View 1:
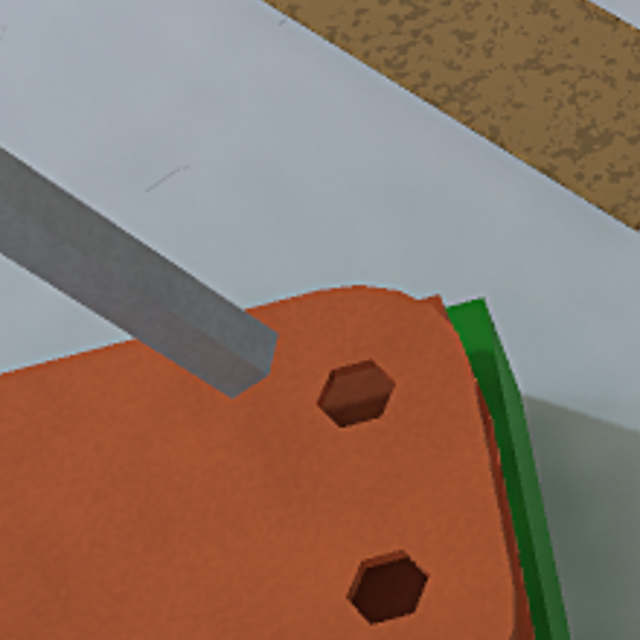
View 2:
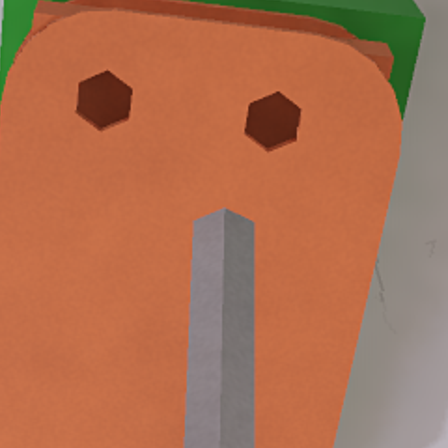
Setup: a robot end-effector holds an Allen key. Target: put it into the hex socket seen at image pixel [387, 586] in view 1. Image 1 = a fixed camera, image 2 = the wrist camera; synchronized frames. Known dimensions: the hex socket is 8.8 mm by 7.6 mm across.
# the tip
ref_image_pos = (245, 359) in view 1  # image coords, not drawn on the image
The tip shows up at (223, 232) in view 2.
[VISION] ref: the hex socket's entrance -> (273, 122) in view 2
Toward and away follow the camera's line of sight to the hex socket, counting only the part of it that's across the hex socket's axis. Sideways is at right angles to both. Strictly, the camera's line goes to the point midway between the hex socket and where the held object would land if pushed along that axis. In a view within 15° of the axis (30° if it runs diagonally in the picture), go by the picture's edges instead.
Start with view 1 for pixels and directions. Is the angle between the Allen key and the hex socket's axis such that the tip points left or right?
right

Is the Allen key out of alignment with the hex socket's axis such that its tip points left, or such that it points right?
right

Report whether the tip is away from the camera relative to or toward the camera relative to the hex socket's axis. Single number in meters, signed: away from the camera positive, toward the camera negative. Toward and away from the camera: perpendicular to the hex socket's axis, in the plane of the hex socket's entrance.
0.008

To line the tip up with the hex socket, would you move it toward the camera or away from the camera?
toward
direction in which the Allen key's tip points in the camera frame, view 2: [0.07, -0.78, 0.63]

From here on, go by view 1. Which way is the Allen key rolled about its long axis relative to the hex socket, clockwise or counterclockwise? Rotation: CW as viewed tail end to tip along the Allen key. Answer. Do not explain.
counterclockwise

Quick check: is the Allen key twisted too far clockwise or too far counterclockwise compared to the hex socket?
counterclockwise
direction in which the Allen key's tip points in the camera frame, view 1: [0.40, 0.46, 0.79]

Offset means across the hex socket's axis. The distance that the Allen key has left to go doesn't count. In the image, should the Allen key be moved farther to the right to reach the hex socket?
Yes

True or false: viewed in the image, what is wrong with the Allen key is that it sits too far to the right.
False
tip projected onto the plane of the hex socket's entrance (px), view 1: (338, 535)
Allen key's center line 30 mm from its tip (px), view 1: (35, 223)
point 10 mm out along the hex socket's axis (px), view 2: (277, 143)
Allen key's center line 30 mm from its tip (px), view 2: (219, 417)
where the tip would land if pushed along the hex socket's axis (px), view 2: (216, 144)
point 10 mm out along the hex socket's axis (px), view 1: (364, 540)

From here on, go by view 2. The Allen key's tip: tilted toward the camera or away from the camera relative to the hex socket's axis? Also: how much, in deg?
toward, 20°

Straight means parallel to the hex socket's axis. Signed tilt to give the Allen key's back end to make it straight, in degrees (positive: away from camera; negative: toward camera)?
-20°
